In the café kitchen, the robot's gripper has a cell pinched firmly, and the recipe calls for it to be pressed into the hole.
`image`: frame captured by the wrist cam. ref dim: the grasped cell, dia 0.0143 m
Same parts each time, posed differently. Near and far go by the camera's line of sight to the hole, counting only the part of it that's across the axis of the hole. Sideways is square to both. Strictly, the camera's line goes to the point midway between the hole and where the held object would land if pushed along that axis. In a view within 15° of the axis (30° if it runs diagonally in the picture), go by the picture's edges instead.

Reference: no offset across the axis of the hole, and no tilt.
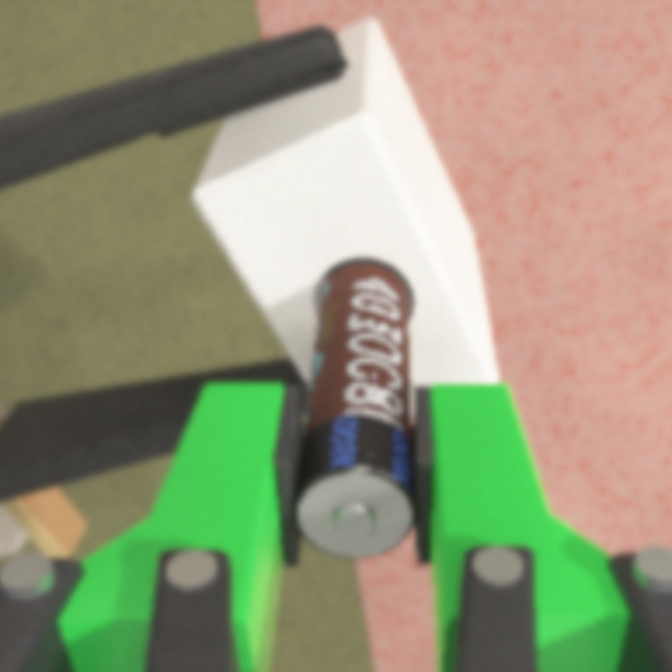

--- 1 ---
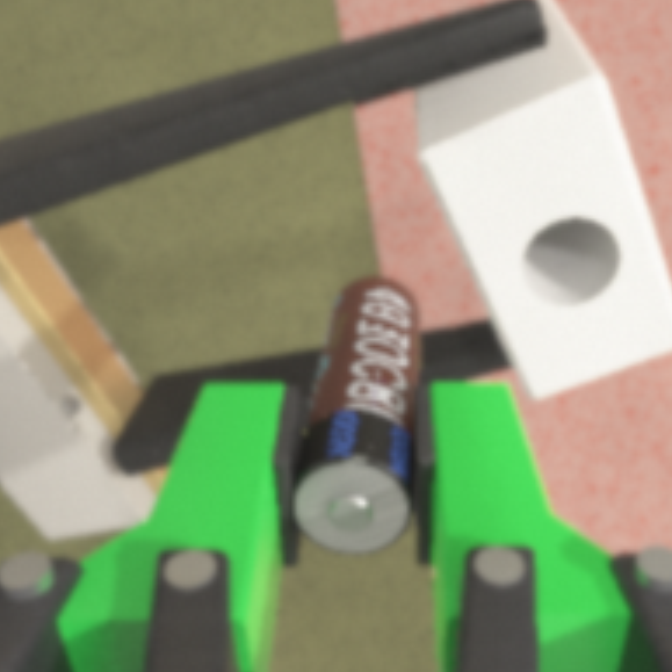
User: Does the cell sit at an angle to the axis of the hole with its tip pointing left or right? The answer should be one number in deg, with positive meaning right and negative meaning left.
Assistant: 2
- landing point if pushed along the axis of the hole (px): [376, 294]
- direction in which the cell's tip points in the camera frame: [0.02, -0.53, 0.85]

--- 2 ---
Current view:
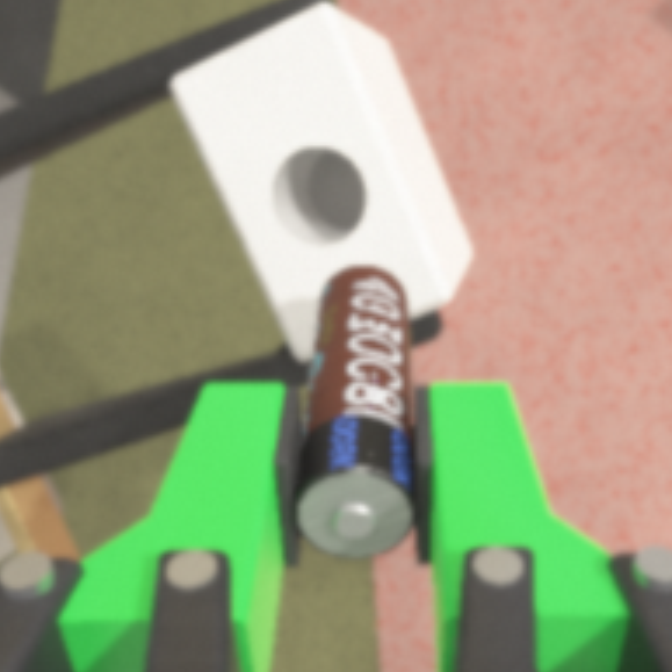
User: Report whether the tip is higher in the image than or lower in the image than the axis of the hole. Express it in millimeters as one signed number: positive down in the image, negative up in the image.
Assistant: 15.8
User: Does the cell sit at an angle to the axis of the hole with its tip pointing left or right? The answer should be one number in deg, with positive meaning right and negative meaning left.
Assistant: -8
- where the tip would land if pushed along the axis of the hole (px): [374, 292]
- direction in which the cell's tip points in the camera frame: [-0.02, -0.59, 0.81]

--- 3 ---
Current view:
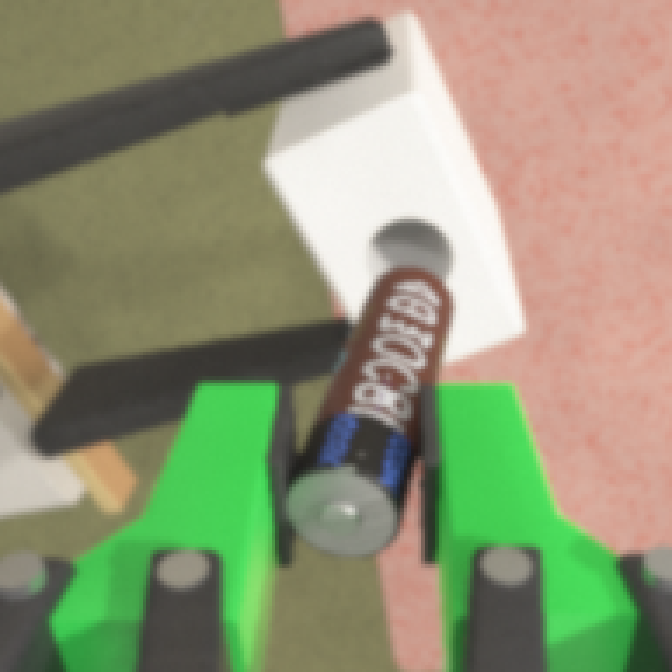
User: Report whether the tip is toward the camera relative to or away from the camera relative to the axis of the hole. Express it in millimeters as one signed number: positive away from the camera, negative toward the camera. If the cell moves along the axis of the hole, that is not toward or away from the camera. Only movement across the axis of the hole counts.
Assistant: -3.9
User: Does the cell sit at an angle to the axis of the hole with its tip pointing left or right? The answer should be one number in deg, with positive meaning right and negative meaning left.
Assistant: 10
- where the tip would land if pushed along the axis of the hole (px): [408, 239]
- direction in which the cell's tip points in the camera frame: [0.16, -0.58, 0.80]

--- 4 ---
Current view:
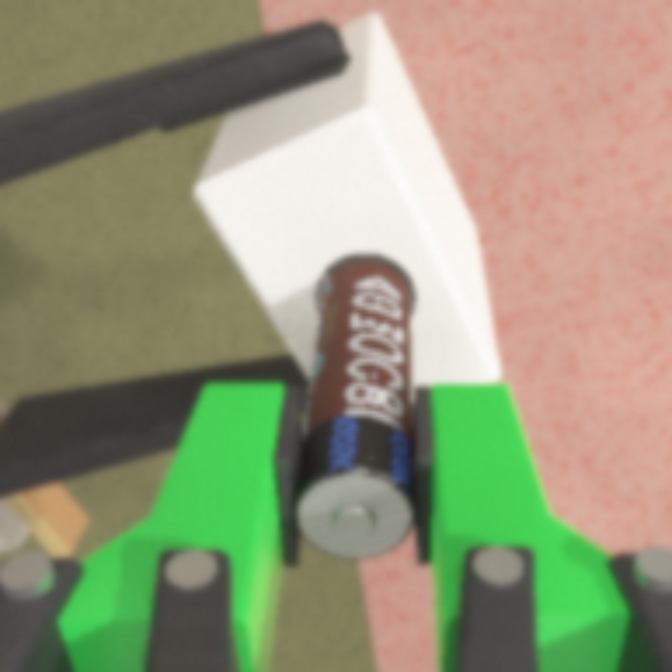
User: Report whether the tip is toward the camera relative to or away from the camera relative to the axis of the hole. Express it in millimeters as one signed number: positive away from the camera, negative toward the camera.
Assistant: 0.4
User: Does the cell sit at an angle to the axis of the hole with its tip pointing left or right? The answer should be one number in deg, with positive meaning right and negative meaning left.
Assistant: 0
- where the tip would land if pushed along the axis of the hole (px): [366, 300]
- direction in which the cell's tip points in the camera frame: [-0.01, -0.60, 0.80]

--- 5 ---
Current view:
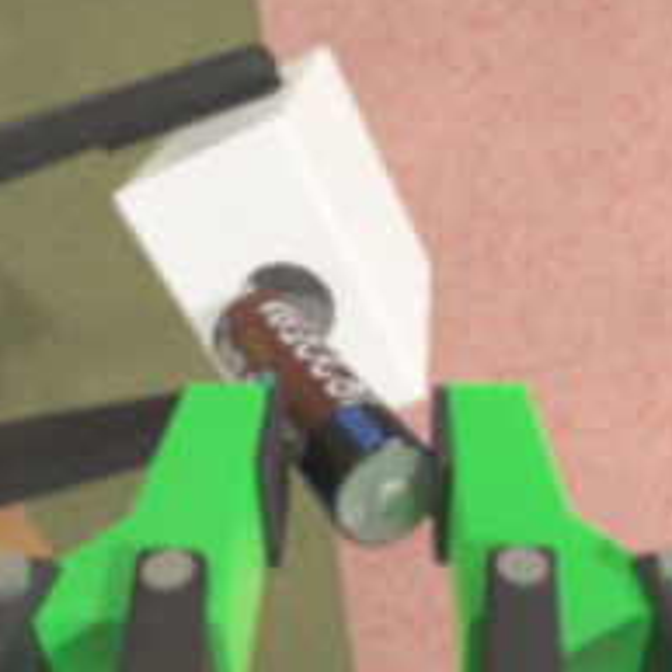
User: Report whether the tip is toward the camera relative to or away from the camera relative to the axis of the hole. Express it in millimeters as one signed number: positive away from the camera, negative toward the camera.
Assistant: 4.1
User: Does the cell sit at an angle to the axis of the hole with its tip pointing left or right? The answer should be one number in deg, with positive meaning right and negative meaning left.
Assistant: -25
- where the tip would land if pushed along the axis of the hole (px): [259, 324]
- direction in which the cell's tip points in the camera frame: [-0.44, -0.44, 0.78]
